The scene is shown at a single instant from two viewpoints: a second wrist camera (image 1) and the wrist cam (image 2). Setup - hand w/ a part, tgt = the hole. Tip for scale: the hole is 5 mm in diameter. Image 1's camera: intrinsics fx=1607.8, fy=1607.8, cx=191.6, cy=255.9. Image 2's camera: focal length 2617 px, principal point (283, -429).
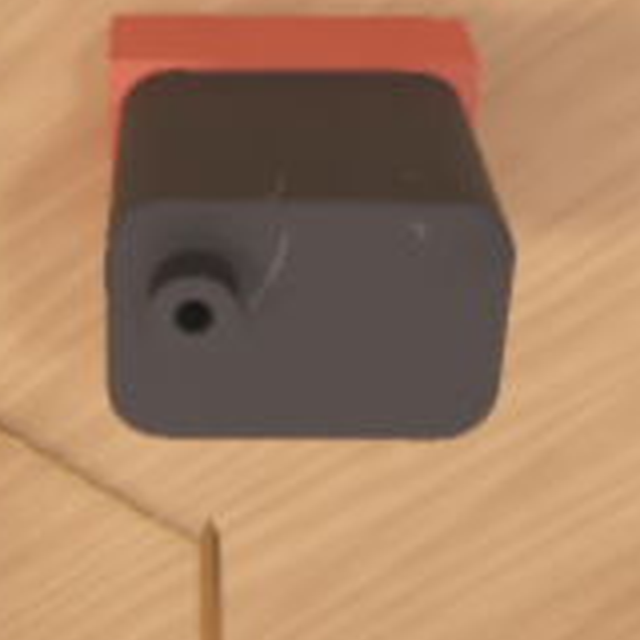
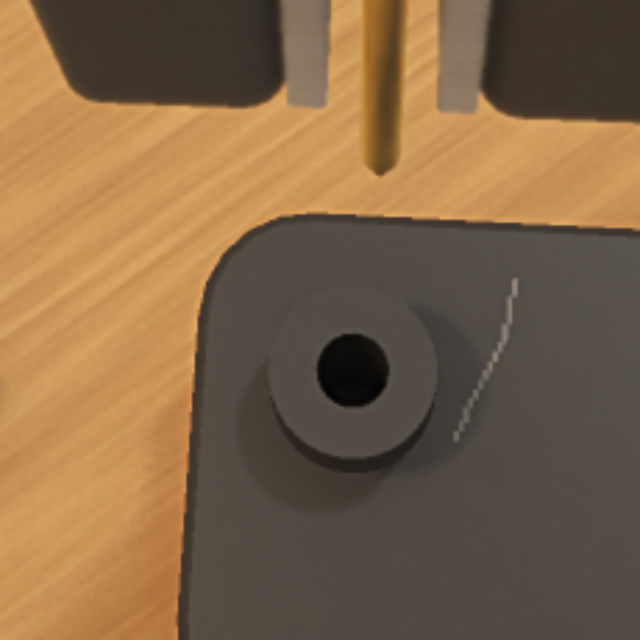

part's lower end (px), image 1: (208, 520)
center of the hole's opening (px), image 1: (193, 317)
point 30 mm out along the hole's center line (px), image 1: (194, 459)
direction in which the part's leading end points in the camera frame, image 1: [0.00, -0.40, 0.92]
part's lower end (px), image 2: (380, 173)
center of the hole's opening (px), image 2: (352, 370)
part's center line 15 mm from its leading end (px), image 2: (383, 70)
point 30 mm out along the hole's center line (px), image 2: (352, 279)
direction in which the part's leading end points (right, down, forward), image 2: [0.02, 0.54, 0.84]
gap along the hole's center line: 44 mm
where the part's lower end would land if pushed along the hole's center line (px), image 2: (374, 329)
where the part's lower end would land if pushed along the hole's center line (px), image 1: (205, 297)
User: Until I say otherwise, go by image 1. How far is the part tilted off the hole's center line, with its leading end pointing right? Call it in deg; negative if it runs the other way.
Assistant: 0
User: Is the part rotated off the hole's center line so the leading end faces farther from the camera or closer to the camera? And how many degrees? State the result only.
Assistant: 6° farther
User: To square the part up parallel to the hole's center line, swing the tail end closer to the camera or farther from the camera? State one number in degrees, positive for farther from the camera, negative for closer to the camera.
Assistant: 6
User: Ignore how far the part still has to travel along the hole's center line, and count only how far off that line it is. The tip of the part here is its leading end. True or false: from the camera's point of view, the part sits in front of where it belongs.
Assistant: True
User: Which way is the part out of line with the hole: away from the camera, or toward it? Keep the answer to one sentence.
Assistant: It is out of line toward the camera.
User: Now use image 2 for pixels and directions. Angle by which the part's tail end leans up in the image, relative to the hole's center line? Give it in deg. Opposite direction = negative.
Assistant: 6
